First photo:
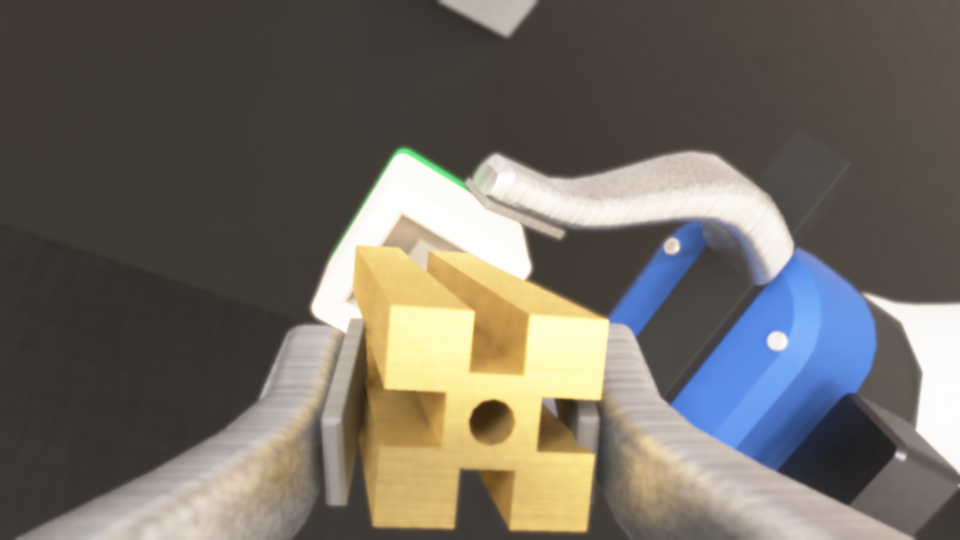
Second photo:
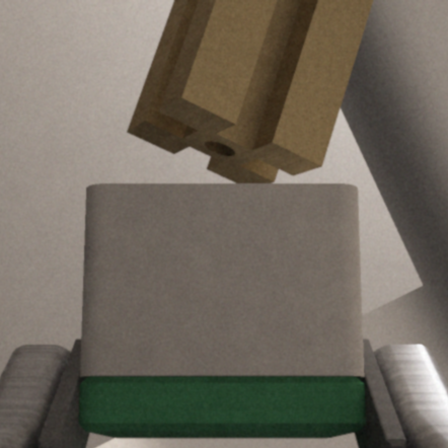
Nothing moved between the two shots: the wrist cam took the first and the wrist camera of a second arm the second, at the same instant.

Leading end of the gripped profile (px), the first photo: (408, 306)
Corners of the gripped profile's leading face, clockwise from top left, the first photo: (355, 244), (470, 253), (459, 365), (346, 359)
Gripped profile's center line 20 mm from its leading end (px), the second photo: (264, 14)
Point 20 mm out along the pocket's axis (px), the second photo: (222, 71)
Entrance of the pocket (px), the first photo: (420, 288)
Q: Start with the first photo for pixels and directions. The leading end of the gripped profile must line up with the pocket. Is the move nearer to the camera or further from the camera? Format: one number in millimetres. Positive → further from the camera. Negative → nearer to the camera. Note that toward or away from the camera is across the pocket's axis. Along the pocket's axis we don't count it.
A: 0.5
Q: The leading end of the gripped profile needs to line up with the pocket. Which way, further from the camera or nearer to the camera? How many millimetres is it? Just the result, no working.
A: Further, 0.5 mm
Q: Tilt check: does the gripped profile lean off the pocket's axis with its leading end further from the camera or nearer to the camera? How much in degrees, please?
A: Further, 16°
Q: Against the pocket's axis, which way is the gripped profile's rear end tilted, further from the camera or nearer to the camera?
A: Nearer
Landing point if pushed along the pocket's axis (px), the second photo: (219, 223)
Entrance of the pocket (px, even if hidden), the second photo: (222, 219)
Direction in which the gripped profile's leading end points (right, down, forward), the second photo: [-0.30, 0.93, -0.21]
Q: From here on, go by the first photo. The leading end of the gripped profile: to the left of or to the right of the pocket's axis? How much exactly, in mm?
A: Left, 1.7 mm
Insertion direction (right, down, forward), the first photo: [-0.02, -0.35, 0.94]
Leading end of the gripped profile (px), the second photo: (219, 148)
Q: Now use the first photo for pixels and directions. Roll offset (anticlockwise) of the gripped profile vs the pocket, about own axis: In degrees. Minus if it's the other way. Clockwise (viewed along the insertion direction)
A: 26
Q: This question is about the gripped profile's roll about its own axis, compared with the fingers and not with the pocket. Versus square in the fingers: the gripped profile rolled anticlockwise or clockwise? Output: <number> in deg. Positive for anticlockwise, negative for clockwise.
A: -5
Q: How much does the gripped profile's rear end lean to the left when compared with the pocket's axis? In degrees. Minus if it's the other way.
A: -7
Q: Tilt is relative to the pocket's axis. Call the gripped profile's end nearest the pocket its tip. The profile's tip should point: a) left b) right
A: b
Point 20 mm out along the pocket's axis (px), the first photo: (415, 334)
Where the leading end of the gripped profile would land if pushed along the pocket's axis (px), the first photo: (411, 284)
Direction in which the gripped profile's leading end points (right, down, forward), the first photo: [-0.17, -0.09, 0.98]
